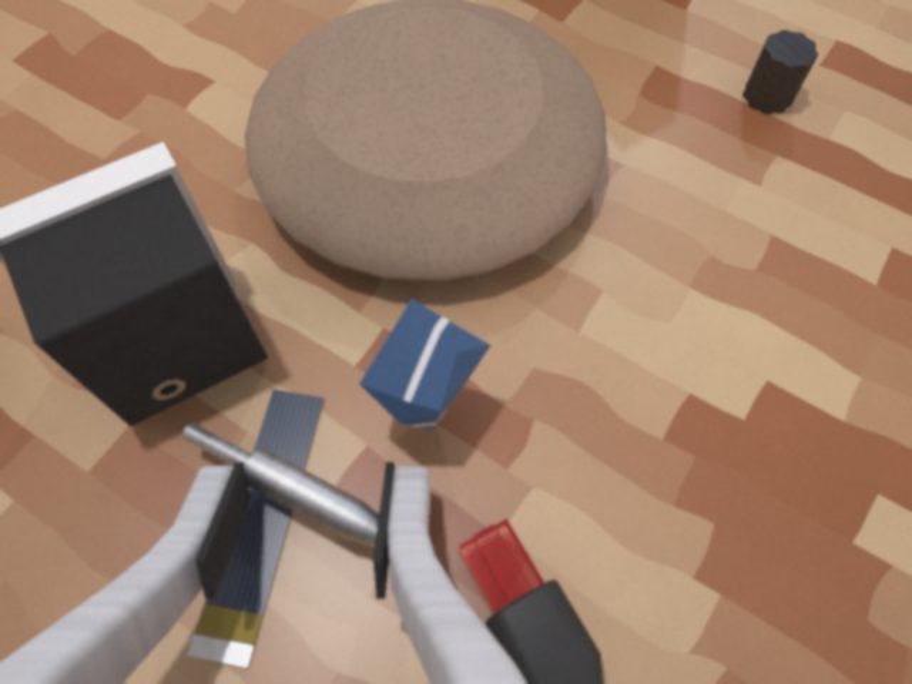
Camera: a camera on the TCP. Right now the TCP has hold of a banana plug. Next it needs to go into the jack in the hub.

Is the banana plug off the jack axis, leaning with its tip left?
yes
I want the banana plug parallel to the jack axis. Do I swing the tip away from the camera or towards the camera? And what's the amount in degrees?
towards, 6°
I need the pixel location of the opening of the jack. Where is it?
(169,389)
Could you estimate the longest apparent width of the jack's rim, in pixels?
20 px
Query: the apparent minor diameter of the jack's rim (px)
9 px
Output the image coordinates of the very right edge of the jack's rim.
(178,385)
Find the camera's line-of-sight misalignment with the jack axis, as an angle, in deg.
59°
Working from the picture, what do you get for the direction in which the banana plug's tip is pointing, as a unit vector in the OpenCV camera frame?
[-0.89, -0.41, 0.23]
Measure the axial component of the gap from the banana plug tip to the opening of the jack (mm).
11.2 mm
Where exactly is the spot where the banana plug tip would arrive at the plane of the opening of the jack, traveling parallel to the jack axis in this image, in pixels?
(169,389)
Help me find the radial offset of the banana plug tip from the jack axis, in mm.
0.1 mm
